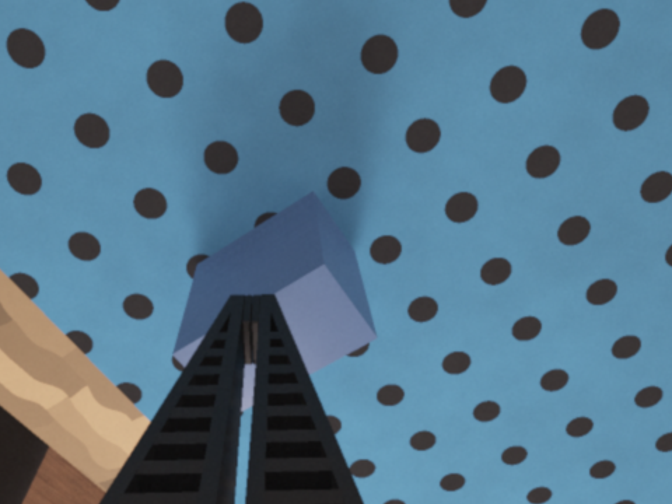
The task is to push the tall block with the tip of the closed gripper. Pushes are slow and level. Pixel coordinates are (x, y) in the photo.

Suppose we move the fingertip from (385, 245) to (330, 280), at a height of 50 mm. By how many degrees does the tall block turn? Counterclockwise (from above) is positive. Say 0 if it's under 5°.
0
